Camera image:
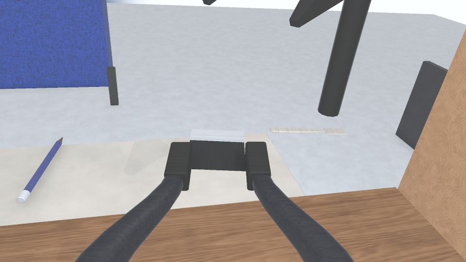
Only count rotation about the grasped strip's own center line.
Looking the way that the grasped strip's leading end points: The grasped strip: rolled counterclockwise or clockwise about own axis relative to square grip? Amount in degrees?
clockwise, 3°

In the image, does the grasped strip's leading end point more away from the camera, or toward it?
away

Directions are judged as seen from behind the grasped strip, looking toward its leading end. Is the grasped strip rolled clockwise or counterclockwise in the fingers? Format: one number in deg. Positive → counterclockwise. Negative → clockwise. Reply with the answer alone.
-3

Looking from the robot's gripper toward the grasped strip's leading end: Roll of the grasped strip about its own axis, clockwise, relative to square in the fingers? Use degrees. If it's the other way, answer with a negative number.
3
